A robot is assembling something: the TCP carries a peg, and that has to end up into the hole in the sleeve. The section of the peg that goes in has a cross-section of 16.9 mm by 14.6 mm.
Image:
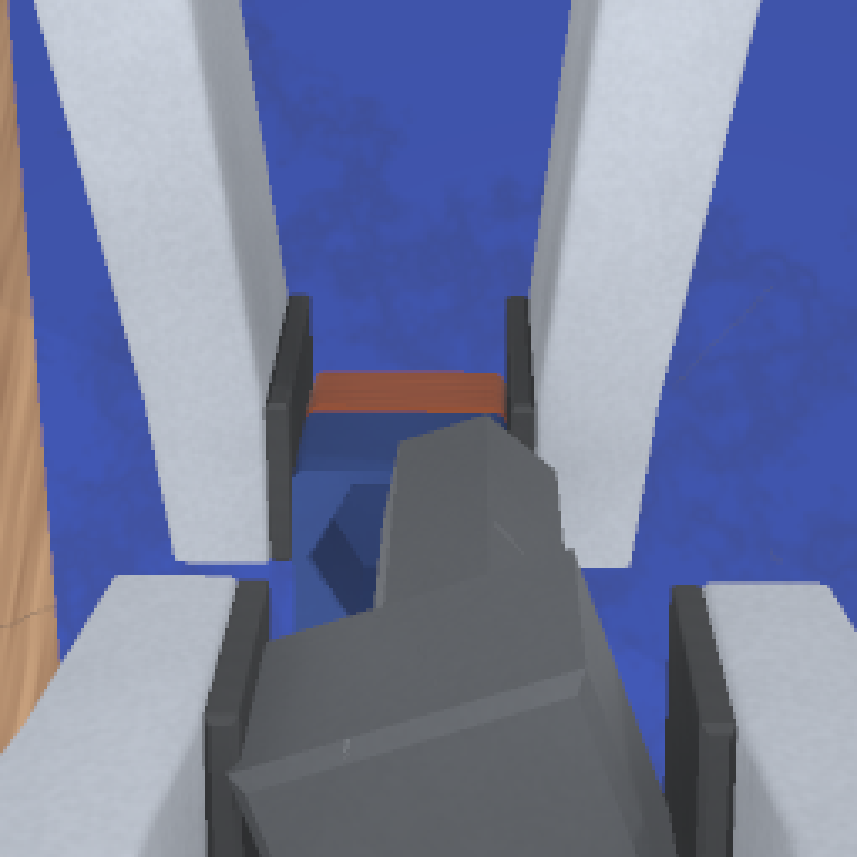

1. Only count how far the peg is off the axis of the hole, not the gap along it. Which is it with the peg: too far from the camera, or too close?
Too close to the camera, 7.8 mm.
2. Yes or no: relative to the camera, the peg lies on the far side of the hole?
No
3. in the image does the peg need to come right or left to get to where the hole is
left
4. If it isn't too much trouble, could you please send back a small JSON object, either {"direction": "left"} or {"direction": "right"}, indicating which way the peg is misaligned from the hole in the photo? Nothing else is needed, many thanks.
{"direction": "right"}
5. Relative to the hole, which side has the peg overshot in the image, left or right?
Right
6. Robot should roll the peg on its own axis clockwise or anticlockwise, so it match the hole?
clockwise
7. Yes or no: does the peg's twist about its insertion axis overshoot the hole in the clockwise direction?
No
